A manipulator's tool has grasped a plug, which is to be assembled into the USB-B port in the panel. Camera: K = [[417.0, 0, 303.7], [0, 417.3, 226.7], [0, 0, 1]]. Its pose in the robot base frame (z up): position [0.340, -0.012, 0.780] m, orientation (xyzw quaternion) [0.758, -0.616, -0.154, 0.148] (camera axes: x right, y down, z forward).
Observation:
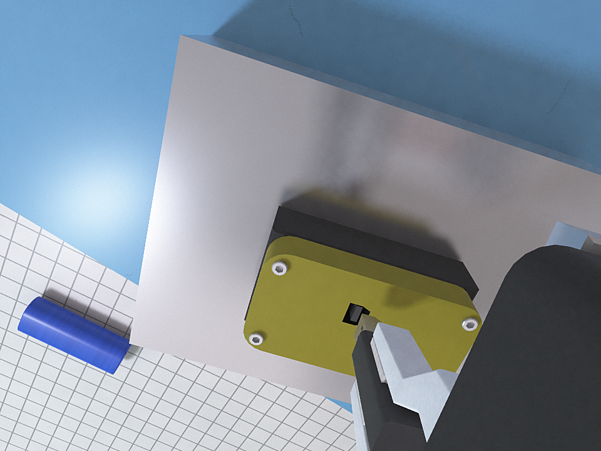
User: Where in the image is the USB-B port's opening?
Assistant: [356, 315]
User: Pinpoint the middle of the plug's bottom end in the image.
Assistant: [368, 326]
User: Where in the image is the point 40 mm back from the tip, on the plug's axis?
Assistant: [394, 416]
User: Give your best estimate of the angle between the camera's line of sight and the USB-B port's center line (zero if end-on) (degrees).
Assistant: 37 deg
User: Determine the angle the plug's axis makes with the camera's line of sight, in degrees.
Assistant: 31 deg
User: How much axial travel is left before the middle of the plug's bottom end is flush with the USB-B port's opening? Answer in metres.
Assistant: 0.009 m
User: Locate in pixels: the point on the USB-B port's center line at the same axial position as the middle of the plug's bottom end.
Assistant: [358, 333]
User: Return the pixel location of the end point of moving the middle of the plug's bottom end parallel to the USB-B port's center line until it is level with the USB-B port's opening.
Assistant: [366, 309]
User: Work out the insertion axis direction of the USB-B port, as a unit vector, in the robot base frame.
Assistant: [0.00, 0.00, -1.00]
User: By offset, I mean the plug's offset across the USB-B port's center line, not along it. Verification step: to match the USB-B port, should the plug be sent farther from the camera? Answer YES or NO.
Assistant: YES
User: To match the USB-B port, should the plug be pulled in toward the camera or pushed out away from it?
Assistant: Pushed out
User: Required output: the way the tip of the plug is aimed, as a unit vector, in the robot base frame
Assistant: [-0.15, 0.02, -0.99]
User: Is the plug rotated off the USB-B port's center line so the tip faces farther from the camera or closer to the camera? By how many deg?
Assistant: farther, 8 deg
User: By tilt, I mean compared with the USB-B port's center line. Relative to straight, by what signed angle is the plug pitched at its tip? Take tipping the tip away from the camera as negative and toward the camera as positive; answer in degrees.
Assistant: -8°
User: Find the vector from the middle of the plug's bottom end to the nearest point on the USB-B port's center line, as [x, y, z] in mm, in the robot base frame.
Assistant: [-3.2, 2.5, 0.0]
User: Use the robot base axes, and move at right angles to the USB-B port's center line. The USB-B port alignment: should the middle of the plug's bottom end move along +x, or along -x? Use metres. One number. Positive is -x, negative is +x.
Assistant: +0.003
